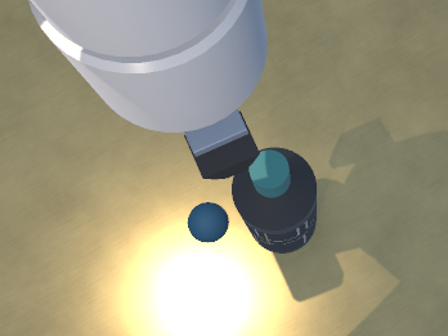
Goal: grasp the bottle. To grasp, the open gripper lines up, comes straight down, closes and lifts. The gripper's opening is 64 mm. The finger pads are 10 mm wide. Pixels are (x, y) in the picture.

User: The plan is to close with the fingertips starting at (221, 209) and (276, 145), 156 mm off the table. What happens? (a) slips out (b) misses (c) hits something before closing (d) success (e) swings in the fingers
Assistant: a
